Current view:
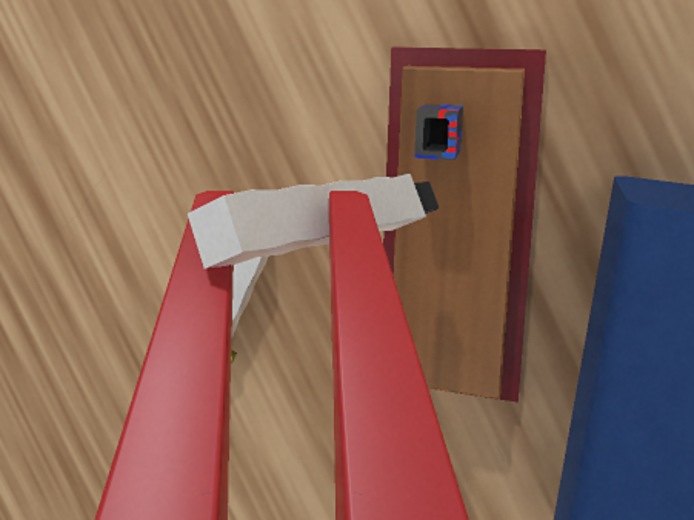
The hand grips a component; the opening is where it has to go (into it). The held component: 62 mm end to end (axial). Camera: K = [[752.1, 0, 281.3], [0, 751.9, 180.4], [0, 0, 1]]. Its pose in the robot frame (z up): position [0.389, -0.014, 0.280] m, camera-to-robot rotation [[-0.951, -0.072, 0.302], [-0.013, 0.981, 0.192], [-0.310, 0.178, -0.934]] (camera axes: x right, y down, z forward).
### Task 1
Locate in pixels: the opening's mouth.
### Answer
[435, 134]

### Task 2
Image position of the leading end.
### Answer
[426, 198]

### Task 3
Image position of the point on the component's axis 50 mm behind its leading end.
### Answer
[269, 223]

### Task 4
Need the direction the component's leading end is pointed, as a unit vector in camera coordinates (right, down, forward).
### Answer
[0.61, -0.06, 0.79]

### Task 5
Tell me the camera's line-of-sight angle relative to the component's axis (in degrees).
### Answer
27 deg

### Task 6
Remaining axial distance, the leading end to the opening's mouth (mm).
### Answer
Unclear from nearly end-on: roughly 0 to 14 mm. A side view would help.

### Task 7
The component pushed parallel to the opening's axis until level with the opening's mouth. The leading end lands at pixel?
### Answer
[428, 195]

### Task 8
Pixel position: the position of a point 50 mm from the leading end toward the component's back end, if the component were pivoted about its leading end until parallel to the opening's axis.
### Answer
[377, 271]

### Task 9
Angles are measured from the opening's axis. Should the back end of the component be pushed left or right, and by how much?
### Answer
Right, 19°

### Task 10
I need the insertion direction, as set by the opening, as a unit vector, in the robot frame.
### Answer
[0.00, 0.00, -1.00]

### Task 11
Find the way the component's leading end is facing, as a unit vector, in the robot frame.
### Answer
[-0.33, 0.09, -0.94]

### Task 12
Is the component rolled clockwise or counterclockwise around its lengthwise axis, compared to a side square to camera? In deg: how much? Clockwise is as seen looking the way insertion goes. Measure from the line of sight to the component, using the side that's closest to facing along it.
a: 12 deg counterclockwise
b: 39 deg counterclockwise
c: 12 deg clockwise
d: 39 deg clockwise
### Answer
a

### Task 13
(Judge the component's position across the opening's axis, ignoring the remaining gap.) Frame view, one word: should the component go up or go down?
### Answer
up

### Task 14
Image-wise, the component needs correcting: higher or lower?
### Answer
Higher

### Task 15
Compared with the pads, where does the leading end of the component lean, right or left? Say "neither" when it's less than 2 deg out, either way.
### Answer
right

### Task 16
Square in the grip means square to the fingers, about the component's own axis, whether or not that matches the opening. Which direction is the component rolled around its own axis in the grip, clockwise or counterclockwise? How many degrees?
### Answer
counterclockwise, 23 deg

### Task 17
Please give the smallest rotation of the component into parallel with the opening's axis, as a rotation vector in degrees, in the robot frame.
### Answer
[-5, -20, 0]

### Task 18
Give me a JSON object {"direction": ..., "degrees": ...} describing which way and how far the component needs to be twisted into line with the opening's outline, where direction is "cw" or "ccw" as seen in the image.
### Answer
{"direction": "cw", "degrees": 27}

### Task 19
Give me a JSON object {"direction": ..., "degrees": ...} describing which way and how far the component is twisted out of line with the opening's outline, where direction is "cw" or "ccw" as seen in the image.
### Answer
{"direction": "ccw", "degrees": 27}

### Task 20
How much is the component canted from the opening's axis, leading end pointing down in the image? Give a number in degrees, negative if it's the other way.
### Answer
5

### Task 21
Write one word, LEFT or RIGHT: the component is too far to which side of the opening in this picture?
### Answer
LEFT

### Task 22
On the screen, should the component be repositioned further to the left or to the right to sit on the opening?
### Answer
It should be repositioned further to the right.

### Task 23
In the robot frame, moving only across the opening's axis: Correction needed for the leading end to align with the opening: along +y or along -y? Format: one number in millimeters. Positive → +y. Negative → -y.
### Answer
-12.3
